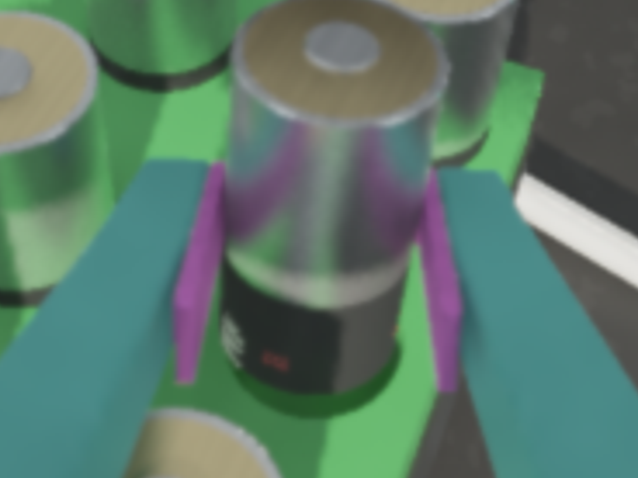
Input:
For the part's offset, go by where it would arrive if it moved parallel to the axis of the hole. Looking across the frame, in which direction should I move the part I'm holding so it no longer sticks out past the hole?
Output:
To the right.
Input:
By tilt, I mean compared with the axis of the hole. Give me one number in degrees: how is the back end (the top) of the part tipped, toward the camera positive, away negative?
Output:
-8°
